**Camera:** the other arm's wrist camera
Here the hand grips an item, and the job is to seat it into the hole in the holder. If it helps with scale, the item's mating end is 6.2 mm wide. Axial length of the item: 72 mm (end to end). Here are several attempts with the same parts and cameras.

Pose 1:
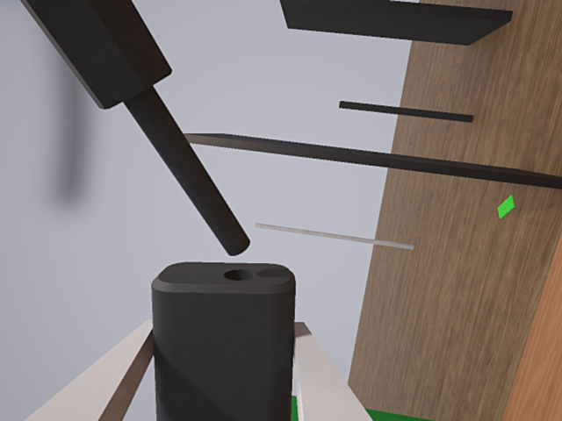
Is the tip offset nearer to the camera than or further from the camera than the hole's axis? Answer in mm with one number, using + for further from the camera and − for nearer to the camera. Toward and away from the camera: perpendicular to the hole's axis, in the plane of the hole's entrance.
-1.3

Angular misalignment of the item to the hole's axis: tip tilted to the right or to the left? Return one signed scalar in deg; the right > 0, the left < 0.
28.1
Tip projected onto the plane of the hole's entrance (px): (238, 276)
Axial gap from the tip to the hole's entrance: 7.5 mm

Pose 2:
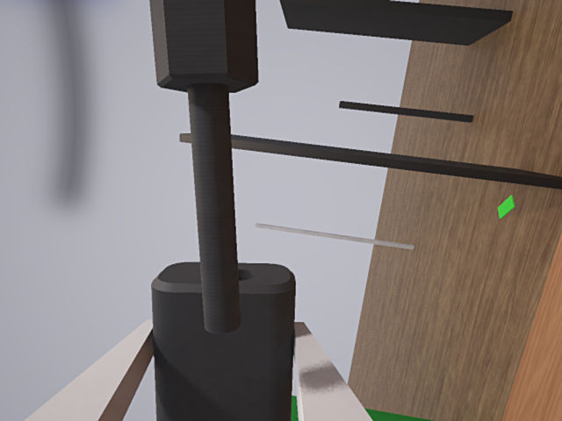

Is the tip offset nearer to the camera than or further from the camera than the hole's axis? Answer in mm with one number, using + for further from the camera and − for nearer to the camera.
-25.0

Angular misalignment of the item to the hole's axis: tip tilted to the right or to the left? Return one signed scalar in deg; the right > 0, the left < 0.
3.2
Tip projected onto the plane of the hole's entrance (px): (223, 326)
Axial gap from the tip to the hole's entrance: 0.3 mm

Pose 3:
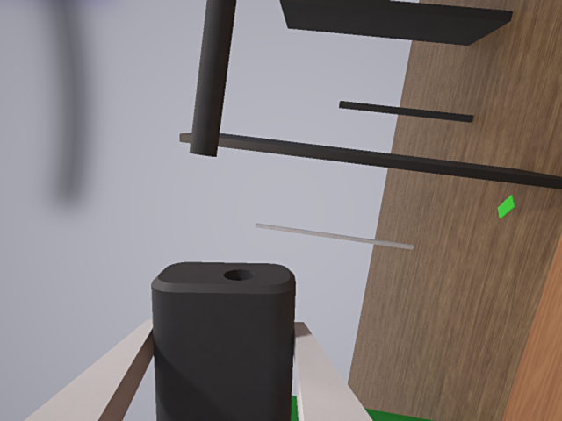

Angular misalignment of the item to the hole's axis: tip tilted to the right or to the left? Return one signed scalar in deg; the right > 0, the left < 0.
-7.5
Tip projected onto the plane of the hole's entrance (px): (204, 274)
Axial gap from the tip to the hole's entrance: 28.9 mm

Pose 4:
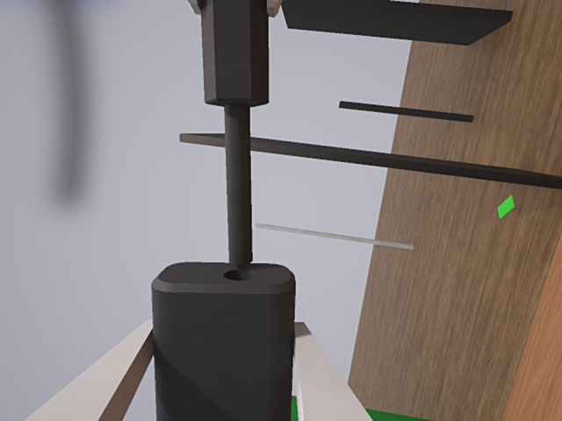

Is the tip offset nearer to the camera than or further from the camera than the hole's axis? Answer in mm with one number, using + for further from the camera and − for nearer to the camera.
5.6

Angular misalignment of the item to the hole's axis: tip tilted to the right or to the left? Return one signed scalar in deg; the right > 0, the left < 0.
1.8
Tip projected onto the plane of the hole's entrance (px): (240, 267)
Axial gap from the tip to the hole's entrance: 1.7 mm

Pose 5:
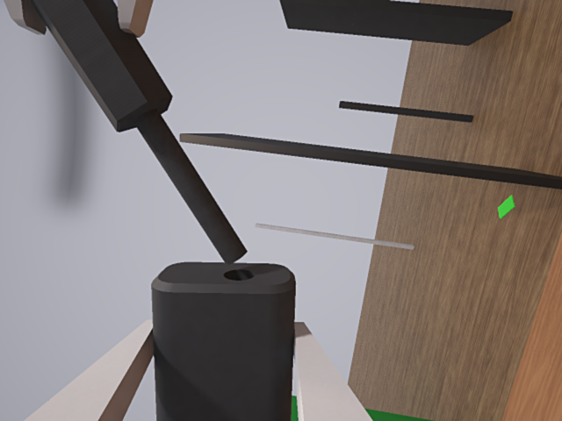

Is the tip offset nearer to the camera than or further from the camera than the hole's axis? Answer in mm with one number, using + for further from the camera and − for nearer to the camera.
1.5

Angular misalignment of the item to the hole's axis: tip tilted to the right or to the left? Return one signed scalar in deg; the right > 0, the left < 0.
31.9
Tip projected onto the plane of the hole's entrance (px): (236, 272)
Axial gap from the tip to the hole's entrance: 3.9 mm
